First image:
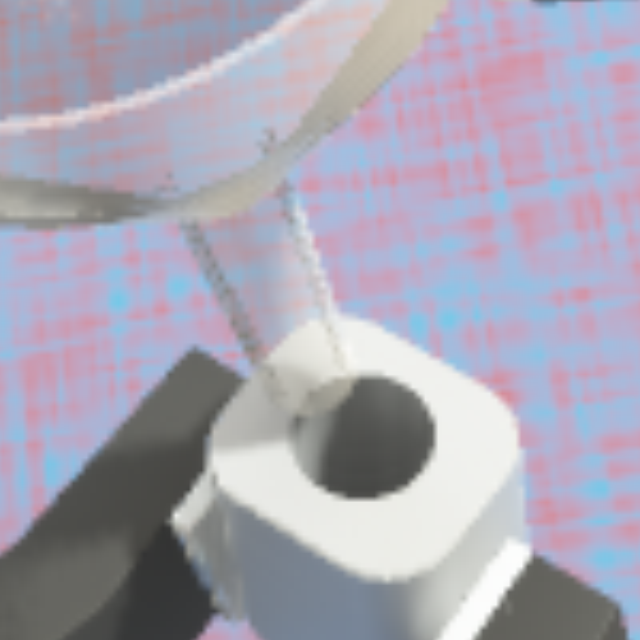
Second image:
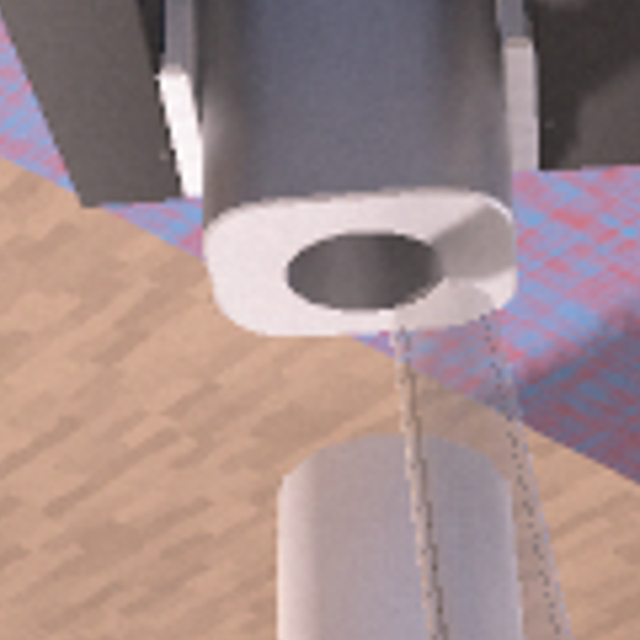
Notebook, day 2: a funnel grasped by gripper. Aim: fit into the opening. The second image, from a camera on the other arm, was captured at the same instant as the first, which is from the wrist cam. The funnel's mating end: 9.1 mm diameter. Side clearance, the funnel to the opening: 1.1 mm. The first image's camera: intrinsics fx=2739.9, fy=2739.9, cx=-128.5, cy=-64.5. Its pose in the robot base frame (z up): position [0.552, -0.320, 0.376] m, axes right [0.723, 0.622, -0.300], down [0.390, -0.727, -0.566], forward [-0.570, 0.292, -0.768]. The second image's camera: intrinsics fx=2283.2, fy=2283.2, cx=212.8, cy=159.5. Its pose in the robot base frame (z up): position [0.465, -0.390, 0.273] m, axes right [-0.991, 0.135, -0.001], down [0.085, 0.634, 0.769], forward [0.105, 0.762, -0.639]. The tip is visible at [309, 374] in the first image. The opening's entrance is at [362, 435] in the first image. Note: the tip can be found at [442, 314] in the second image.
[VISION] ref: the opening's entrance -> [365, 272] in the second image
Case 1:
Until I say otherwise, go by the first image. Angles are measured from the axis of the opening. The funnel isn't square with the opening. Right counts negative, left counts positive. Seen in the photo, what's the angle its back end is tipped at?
7°

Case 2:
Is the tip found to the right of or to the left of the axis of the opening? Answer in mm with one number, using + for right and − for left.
-3

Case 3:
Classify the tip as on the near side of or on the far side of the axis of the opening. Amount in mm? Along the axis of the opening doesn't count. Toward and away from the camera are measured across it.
far side, 4 mm
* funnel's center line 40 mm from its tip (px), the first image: [179, 78]
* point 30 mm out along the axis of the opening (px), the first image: [326, 217]
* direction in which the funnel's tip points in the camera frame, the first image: [0.34, 0.62, 0.71]
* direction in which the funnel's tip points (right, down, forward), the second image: [-0.08, -0.78, 0.62]
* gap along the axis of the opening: 3 mm
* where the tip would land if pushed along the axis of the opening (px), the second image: [439, 272]
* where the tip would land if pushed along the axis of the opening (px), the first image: [313, 397]
